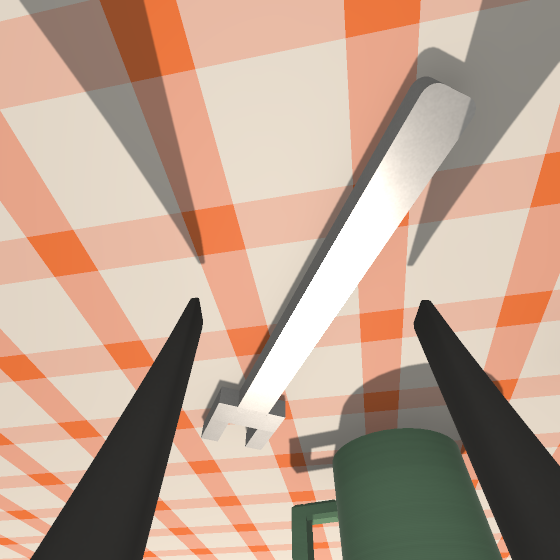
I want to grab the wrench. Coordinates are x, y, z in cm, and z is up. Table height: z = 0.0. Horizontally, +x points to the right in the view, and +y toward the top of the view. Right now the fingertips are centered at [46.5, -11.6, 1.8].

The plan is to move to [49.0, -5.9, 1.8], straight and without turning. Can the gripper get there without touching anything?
Yes

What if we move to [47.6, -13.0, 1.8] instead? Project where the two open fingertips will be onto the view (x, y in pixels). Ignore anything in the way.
[237, 338] and [439, 339]

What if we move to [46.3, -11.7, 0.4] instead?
[203, 285] and [400, 286]
